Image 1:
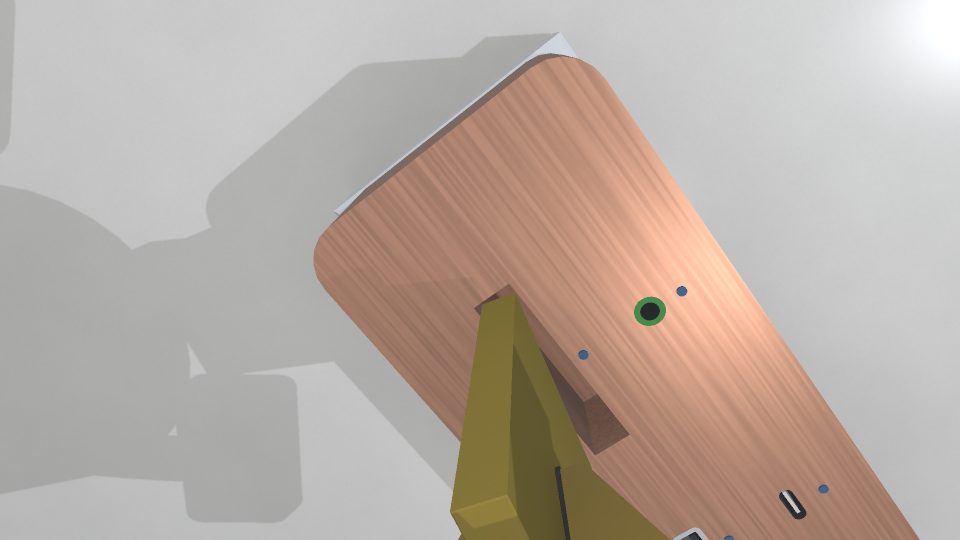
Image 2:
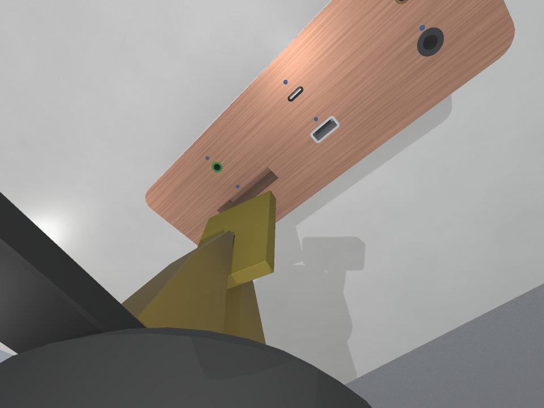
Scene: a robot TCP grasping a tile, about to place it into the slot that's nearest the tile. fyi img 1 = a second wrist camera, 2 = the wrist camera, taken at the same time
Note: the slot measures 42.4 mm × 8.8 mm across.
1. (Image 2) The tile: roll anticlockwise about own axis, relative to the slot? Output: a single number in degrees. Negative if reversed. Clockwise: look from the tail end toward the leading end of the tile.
-14
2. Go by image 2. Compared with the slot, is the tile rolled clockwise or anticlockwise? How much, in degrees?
Clockwise, 14°
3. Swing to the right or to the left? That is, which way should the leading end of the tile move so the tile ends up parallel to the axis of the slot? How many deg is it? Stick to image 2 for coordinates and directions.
Right, 1°
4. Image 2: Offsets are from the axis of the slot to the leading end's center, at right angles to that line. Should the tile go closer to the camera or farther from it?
Closer
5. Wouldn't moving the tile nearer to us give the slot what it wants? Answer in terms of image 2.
Yes
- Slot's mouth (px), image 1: (554, 373)
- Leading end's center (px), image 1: (539, 388)
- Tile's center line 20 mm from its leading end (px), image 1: (541, 452)
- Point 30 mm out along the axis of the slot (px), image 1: (566, 462)
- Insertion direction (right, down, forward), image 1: [0.04, -0.33, 0.94]
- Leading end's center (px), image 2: (241, 208)
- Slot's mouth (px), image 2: (246, 194)
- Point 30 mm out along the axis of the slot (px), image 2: (238, 223)
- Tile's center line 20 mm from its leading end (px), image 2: (236, 230)
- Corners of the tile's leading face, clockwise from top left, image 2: (209, 218), (270, 189), (276, 199), (215, 226)
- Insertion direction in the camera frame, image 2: [0.05, -0.49, 0.87]
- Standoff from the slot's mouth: 9.8 mm
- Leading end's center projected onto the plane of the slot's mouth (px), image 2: (244, 200)
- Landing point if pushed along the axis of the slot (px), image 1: (536, 364)
